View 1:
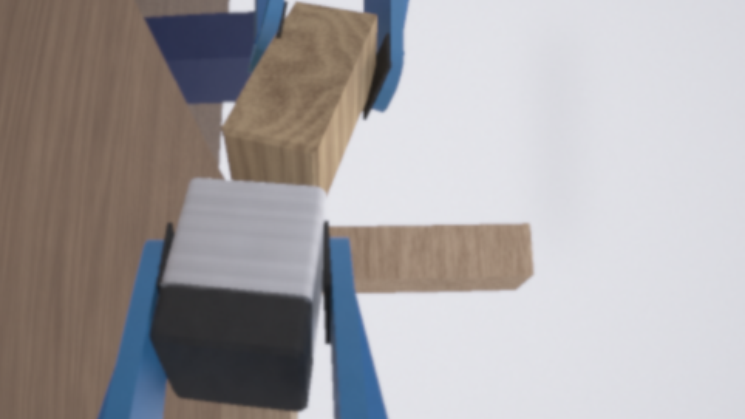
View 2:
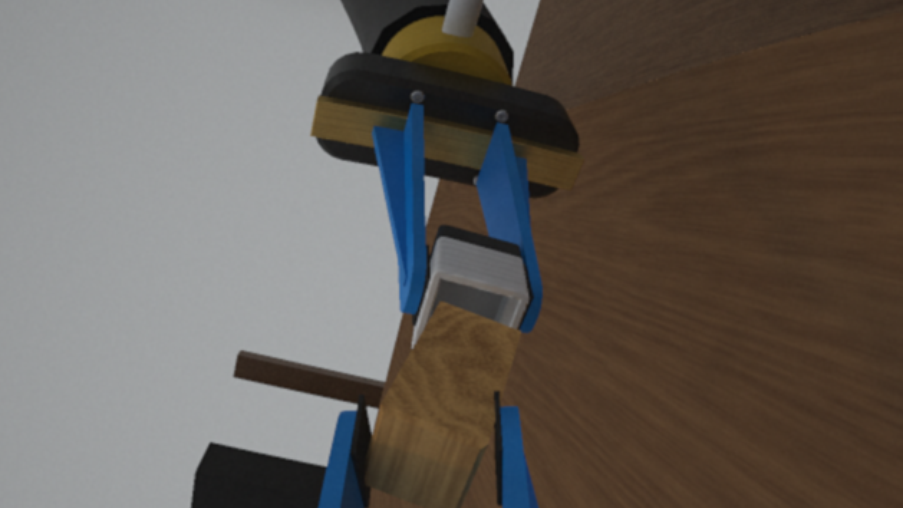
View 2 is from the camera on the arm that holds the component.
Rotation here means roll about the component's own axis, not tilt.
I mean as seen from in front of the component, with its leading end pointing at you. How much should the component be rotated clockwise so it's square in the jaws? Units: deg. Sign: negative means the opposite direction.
+19

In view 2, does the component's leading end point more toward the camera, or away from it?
away

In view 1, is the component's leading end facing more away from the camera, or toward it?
toward

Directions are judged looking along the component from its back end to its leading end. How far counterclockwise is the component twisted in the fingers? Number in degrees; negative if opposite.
-19

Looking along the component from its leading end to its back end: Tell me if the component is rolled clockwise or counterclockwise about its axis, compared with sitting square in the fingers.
counterclockwise
